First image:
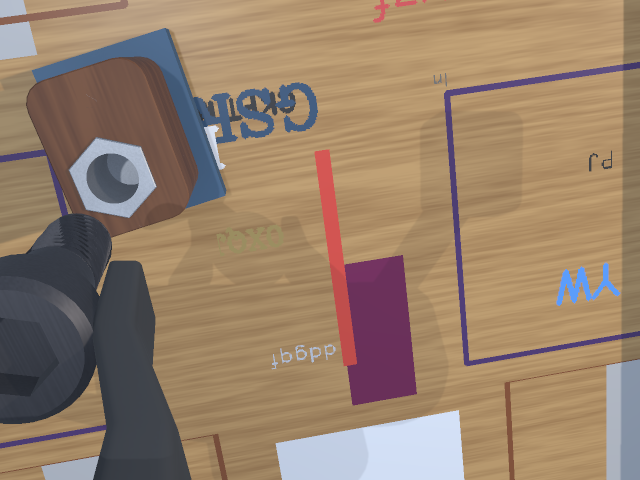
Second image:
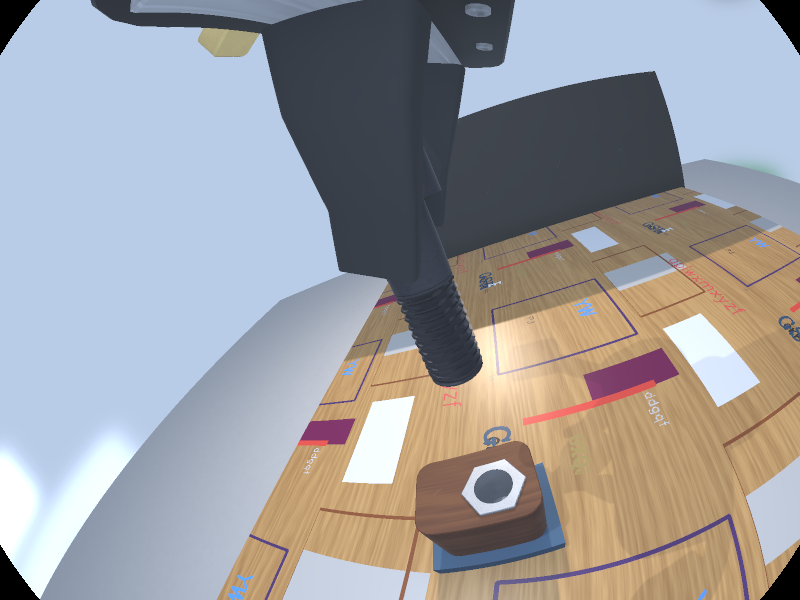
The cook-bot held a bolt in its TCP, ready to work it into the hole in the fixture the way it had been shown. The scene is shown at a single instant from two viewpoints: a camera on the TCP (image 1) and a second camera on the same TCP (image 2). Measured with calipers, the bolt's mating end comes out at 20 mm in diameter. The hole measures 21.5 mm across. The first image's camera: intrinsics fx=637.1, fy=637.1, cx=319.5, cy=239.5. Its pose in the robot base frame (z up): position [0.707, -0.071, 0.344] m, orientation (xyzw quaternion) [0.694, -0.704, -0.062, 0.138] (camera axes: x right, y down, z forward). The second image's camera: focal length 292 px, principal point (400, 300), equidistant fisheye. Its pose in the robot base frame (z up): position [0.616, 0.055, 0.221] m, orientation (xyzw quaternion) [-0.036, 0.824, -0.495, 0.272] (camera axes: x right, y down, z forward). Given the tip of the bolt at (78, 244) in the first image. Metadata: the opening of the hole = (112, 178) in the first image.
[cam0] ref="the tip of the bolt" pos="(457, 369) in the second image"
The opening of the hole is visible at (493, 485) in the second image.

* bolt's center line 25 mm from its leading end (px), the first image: (61, 271)
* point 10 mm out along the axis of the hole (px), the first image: (107, 183)
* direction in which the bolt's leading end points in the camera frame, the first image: [-0.18, -0.28, 0.94]
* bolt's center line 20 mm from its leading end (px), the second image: (438, 322)
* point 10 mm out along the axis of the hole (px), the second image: (489, 478)
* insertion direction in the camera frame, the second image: [0.41, 0.84, 0.36]
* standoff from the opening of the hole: 84 mm
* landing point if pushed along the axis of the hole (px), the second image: (501, 475)
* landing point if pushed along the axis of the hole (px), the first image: (128, 187)

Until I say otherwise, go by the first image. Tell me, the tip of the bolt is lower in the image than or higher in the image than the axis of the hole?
lower

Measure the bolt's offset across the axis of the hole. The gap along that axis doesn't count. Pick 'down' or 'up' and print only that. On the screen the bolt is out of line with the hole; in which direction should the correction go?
up

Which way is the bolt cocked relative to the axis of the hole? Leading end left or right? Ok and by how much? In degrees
4° left

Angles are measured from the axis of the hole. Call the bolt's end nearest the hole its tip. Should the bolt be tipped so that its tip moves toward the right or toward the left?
Its tip should move toward the right.

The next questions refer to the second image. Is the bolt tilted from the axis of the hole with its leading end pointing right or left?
left

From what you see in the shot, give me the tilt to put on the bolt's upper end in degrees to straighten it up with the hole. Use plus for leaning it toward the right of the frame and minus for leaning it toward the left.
-2°
